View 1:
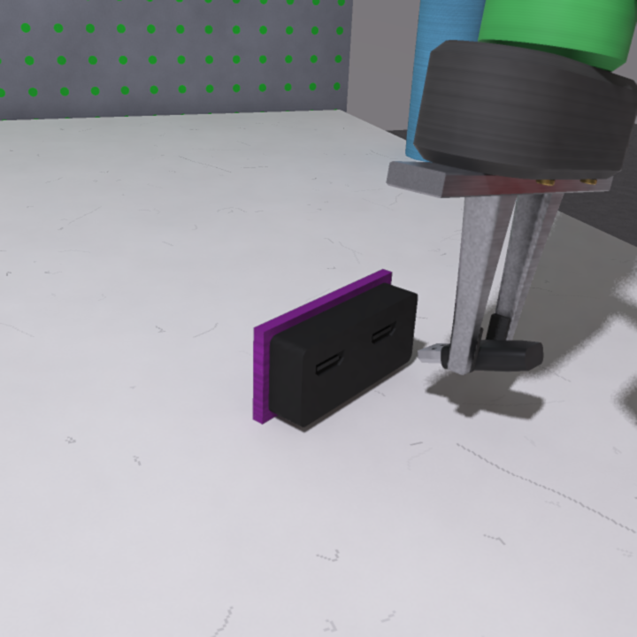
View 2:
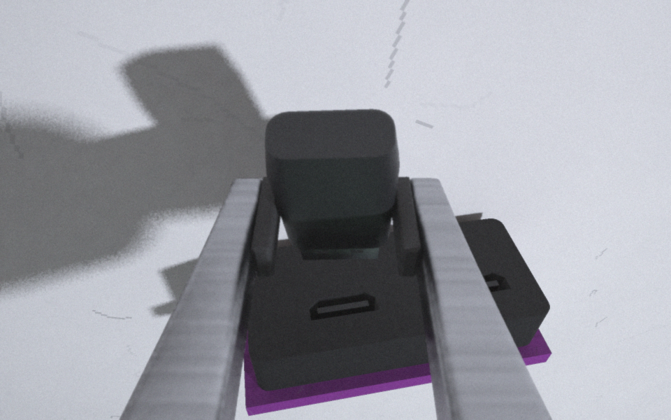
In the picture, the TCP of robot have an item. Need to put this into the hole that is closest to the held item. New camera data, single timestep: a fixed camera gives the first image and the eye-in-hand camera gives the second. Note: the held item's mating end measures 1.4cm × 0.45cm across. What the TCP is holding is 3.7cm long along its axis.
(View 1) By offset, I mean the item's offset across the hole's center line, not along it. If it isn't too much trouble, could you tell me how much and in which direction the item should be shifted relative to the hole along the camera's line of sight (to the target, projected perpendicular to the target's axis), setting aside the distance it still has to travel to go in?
1.0 mm toward the camera
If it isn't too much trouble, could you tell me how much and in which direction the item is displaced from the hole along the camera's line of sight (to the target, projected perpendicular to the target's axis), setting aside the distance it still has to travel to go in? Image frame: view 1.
1.0 mm away from the camera
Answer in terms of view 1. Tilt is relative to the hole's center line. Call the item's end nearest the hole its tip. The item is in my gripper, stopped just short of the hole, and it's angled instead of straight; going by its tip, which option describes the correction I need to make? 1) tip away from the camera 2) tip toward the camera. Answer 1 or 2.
2
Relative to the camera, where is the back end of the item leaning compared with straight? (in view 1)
Toward the camera
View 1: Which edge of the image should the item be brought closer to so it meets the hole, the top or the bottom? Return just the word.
top
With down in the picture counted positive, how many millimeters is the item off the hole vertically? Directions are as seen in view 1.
0.8 mm
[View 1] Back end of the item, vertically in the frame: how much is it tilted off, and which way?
17°, up
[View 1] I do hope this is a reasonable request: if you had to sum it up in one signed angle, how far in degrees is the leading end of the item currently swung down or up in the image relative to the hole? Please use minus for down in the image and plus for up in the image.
-17°
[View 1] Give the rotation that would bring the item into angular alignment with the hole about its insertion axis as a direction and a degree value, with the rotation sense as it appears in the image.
anticlockwise 10 deg
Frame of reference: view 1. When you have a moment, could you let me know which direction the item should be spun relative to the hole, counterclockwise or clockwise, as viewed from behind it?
Counterclockwise
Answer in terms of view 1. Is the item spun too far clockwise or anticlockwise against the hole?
clockwise
